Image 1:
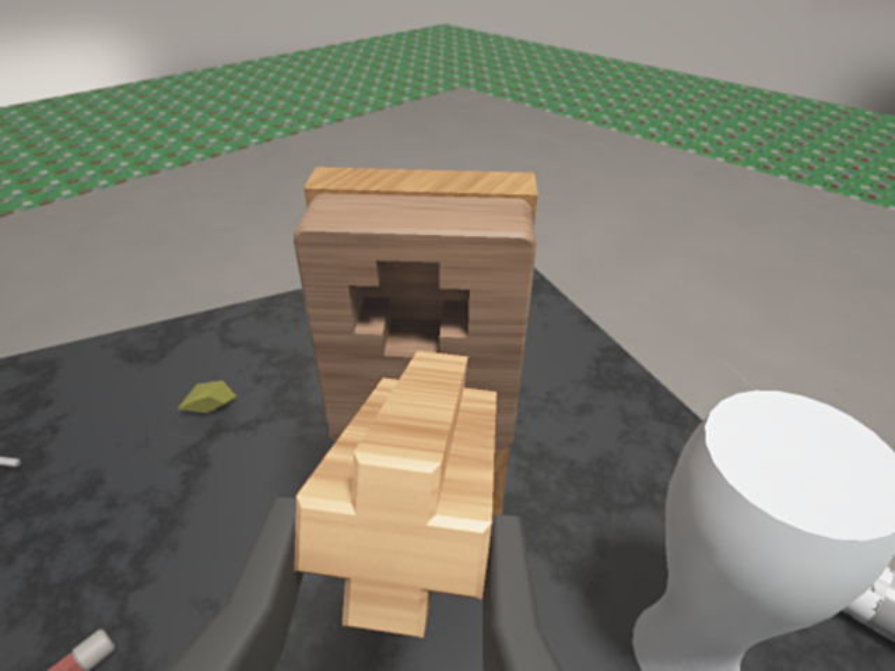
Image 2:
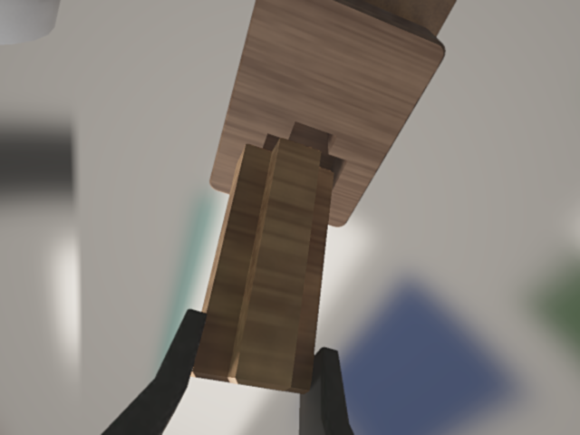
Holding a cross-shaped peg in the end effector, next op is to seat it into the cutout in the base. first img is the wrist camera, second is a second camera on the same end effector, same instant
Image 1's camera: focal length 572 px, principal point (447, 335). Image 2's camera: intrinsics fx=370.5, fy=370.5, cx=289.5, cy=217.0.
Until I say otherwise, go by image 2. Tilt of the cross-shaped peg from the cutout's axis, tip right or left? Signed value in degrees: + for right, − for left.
+4
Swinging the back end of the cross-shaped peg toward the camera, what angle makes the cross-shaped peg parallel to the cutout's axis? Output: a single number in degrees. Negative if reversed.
+26
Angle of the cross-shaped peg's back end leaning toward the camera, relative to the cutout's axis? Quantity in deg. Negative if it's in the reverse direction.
-26
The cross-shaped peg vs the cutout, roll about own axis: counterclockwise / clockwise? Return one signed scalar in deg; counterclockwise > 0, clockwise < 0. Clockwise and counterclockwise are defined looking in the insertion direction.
-3
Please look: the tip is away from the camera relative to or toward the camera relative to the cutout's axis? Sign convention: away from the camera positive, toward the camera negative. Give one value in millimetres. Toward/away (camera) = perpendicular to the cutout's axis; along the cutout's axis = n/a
-15
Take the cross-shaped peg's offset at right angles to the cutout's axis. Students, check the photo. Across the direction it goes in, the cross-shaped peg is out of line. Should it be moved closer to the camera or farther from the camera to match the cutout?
Farther
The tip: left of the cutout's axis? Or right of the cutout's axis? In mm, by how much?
left, 6 mm
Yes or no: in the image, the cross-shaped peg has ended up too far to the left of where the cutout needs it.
Yes
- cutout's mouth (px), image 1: (410, 312)
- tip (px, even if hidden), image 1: (437, 407)
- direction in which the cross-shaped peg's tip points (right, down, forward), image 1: [0.09, -0.20, 0.97]
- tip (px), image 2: (285, 165)
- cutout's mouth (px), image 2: (300, 164)
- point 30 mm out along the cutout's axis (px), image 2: (298, 208)
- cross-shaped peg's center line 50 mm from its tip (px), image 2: (259, 312)
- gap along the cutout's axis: 26 mm
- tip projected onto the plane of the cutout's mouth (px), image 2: (289, 131)
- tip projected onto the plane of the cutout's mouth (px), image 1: (442, 346)
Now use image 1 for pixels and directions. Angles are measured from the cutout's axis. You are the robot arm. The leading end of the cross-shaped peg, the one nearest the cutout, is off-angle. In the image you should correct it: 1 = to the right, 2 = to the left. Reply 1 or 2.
2
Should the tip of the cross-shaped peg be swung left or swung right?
It should be swung left.
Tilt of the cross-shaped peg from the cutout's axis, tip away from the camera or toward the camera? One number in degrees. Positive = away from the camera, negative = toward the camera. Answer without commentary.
+26
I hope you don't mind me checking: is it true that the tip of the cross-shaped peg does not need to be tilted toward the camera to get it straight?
No
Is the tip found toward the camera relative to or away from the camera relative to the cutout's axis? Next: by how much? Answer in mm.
away, 11 mm
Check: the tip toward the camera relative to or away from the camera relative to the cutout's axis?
away
